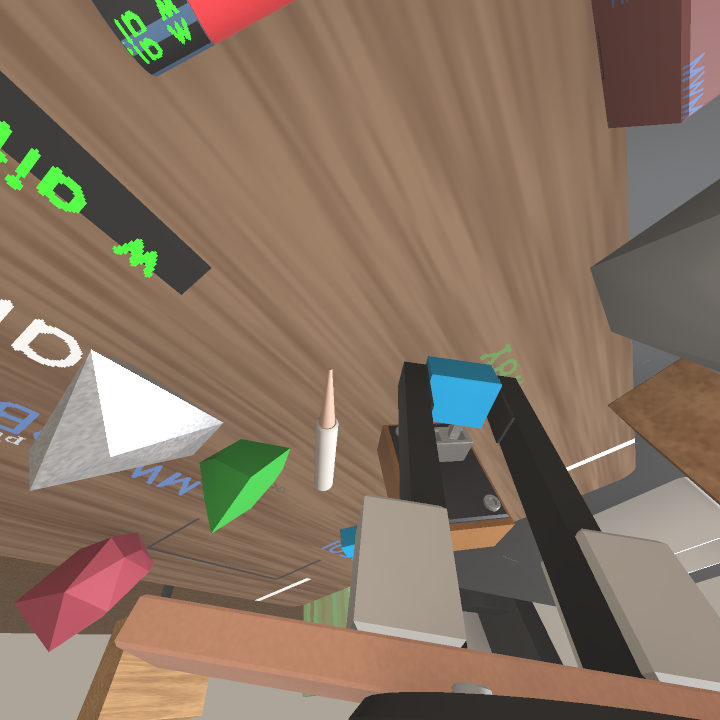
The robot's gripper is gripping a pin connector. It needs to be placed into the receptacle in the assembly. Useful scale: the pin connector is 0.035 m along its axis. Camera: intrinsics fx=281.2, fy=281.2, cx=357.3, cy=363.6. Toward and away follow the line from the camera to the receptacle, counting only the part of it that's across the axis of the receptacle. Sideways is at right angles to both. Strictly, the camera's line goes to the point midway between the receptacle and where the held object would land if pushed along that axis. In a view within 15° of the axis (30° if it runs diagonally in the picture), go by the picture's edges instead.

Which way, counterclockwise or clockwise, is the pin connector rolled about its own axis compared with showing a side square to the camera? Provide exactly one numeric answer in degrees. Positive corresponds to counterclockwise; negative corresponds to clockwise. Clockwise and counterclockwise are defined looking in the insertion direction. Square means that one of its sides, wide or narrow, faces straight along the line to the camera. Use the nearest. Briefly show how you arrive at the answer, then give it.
Across its tip, its midline runs from (421, 431) to (456, 436)
Square to the camera, that would run from (421, 426) to (456, 441)
So it's rolled about 22° counterclockwise
=> 22
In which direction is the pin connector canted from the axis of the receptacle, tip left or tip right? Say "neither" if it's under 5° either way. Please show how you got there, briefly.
Tip at (438, 433)
30 mm back along its center line: (459, 380)
If it were straight, that would be at (460, 382)
The difference has a component of 2.2 px left
At about 2.78 px/mm, that's 2.2 / 2.78 = 0.8 mm
Its tail end leans asin(0.8 / 30) = 2° that way, so its tip points right
=> neither
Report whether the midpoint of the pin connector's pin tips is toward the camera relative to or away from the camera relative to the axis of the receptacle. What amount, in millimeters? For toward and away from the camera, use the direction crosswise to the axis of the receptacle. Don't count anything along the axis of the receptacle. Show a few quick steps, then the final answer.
Tip at (438, 433), receptacle at (447, 434)
Gap along the axis ≈ 2.6 mm
Pushed straight in, it lands at (437, 437)
Its miss has a component of 7.3 px toward the camera
Scale that way ≈ 1.58 px/mm
Offset = 7.3 / 1.58 = 4.6 mm
=> Toward, 4.6 mm
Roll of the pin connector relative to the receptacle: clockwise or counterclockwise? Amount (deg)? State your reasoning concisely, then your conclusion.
Across its tip, its midline runs from (421, 431) to (456, 436)
Matched to the receptacle, that would run from (422, 434) to (454, 433)
So it's rolled about 14° clockwise
=> Clockwise, 14°
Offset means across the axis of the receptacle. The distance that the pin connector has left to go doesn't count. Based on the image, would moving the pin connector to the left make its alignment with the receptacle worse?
Yes
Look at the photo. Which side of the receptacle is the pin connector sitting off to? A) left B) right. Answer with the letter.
A
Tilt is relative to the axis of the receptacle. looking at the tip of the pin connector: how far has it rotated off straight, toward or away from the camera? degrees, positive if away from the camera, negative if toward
-2°
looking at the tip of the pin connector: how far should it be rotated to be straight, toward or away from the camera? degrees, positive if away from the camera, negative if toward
+2°
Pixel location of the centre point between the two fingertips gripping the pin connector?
(454, 381)
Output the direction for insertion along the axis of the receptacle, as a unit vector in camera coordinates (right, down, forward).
[-0.11, 0.80, 0.59]
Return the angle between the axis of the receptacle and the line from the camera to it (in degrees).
45°
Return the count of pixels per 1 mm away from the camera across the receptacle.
1.5
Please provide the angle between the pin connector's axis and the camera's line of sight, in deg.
47°
